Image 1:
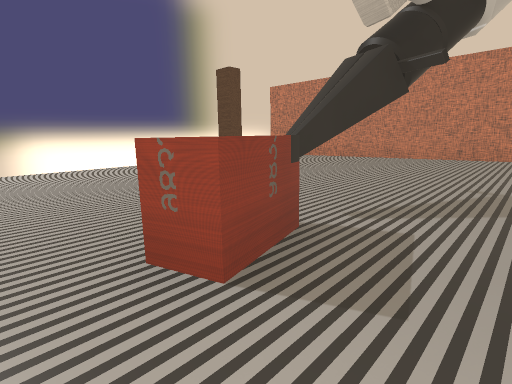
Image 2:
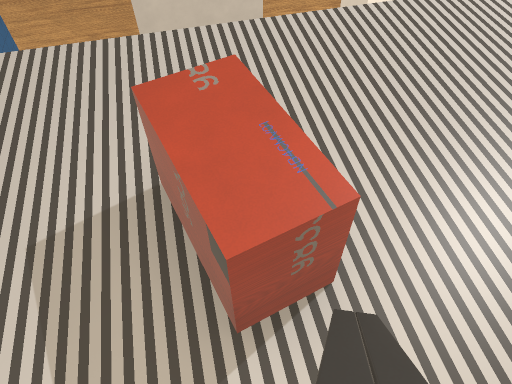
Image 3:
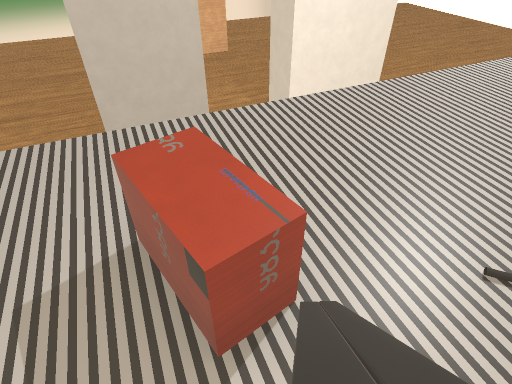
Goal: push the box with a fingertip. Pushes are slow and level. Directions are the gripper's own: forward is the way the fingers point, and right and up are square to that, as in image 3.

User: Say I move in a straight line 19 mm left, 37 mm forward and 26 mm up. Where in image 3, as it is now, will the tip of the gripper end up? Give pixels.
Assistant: (260, 230)

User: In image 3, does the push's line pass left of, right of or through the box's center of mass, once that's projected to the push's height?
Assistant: Right of it

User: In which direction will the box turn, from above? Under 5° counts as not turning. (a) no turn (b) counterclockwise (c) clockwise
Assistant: b
